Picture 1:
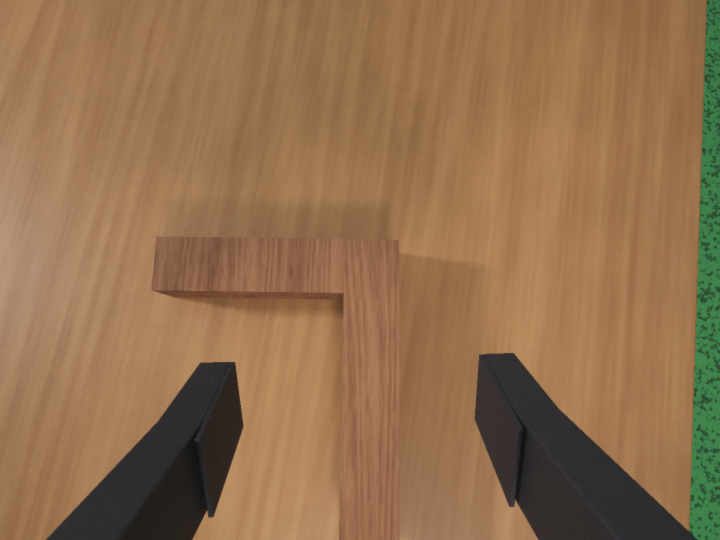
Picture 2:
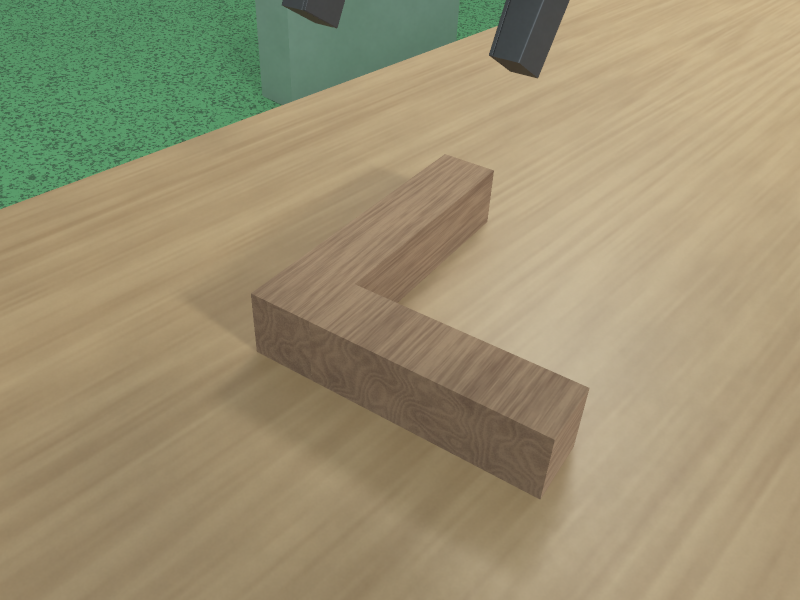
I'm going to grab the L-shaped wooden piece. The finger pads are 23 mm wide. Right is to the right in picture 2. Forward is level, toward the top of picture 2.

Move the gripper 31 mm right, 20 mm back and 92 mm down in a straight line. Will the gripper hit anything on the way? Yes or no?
Yes
